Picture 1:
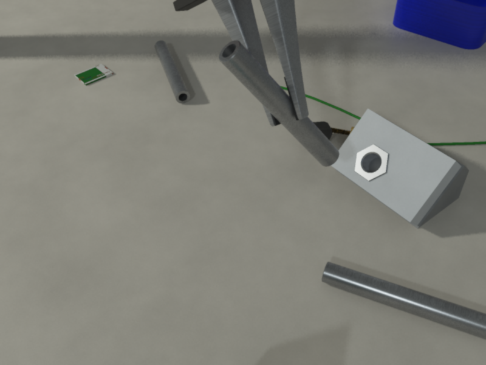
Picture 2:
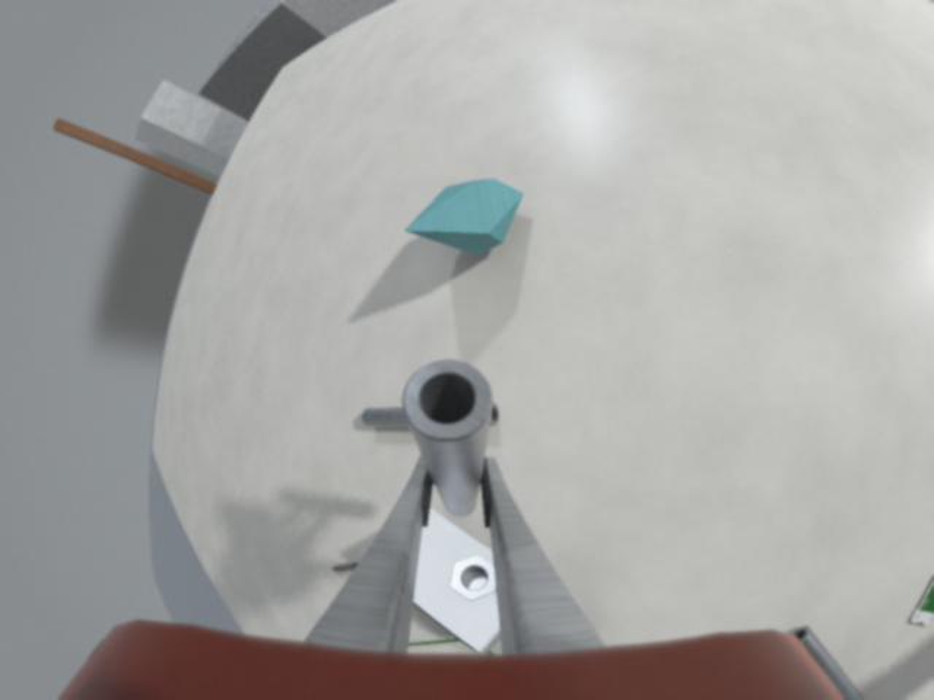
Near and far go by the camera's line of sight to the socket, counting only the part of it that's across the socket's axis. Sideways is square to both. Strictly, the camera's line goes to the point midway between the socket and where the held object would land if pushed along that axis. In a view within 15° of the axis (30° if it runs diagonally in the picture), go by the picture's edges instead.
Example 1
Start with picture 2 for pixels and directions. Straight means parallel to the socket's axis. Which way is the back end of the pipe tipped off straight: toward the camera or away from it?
The back end is tipped toward the camera.
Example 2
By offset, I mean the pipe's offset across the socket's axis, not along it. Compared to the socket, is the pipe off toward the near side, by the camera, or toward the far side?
Toward the far side, 14.1 mm.
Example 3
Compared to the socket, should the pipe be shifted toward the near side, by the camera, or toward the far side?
Toward the near side, 14.1 mm.
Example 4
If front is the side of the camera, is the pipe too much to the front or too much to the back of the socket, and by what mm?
Too much to the back, 14.1 mm.
